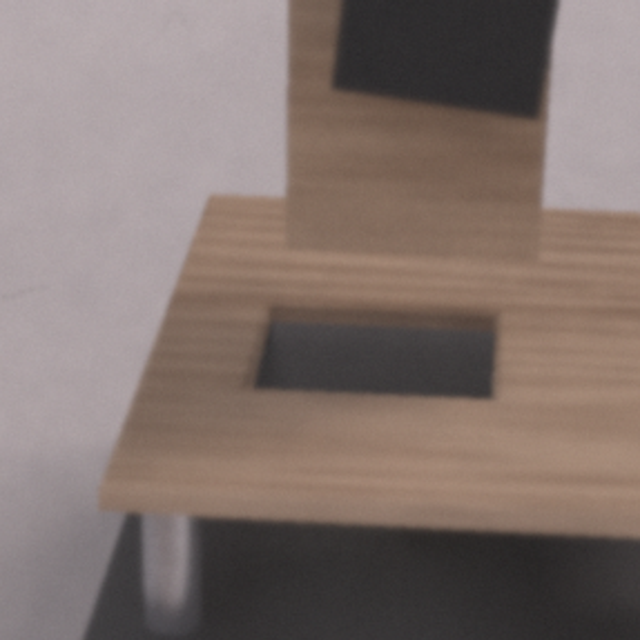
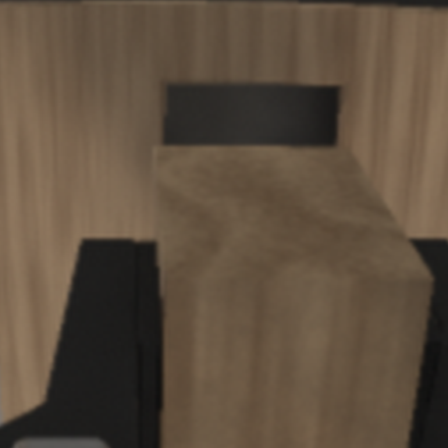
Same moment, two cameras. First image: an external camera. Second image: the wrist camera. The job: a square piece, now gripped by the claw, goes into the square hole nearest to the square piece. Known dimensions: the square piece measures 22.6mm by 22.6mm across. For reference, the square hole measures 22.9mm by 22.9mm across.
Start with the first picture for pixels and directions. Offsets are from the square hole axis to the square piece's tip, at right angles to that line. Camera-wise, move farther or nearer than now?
Farther
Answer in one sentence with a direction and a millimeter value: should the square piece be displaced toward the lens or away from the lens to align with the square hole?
It should be displaced 2.1 mm away from the lens.
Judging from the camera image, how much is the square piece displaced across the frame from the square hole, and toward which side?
3.3 mm toward the right
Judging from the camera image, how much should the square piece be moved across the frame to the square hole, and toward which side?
3.3 mm toward the left
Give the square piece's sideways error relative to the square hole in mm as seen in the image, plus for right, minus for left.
+3.3 mm
